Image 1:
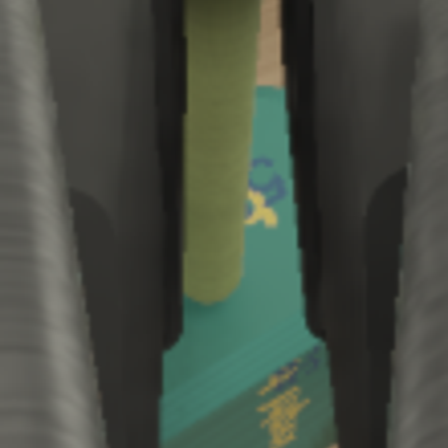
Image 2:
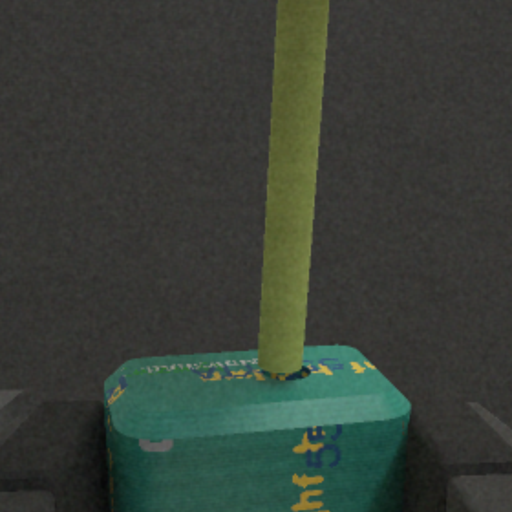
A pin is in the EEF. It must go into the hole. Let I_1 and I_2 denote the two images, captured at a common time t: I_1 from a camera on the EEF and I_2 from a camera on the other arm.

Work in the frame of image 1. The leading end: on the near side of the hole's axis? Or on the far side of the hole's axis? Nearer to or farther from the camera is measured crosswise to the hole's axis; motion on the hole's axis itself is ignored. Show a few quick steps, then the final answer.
Image 1: leading end at [208, 269], hole at [207, 235]
Image 2: leading end at [279, 364], hole at [286, 371]
Let g be the gap along the axis, d the offset away from image 1's camera, and s the offset to the right in image 1
s ≈ -0.1 mm
In image 1 it looks -2.0 mm out along the axis: 0.39 g + 0.92 d = -2.0
In image 2 it looks 0.6 mm out along the axis: 0.93 g + 0.35 d - 0.07 s = 0.6
Solving: g = 1.7 mm, d = -2.9 mm
So: near side
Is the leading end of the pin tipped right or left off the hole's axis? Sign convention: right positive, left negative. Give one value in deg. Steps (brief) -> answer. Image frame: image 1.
Leading end at [208, 269]
30 mm back along its center line: [218, 44]
If it were straight, that would be at [192, 36]
The difference has a component of 24.4 px right
At about 19.59 px/mm, that's 24.4 / 19.59 = 1.2 mm
Its tail end leans asin(1.2 / 30) = 2° that way, so its leading end points left
So: -2
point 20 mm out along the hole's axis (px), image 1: [197, 89]
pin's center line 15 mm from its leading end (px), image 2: [290, 205]
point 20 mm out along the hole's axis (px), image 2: [292, 162]
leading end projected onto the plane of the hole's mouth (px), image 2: [279, 382]
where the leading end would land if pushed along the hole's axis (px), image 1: [209, 280]
